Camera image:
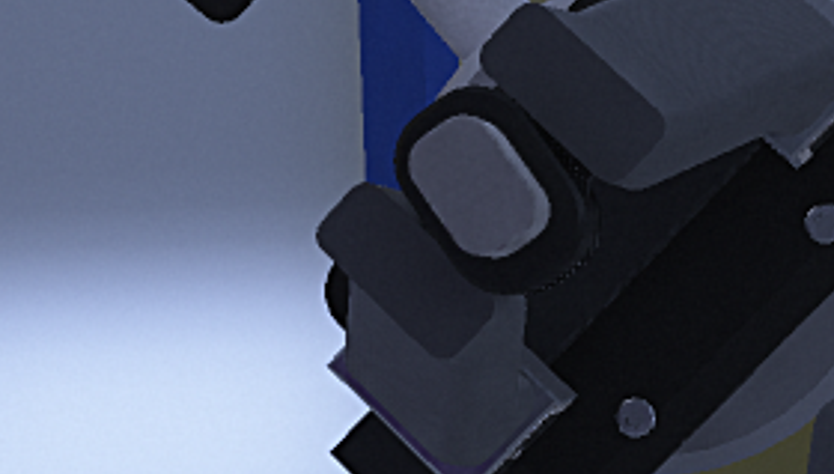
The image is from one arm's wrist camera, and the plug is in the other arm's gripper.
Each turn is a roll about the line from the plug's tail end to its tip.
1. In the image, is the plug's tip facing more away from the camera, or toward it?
toward
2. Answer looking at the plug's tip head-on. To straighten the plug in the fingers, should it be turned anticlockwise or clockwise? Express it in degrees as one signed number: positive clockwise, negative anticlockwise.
-11.3
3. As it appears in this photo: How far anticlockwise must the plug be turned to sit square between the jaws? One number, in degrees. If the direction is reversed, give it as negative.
11.3
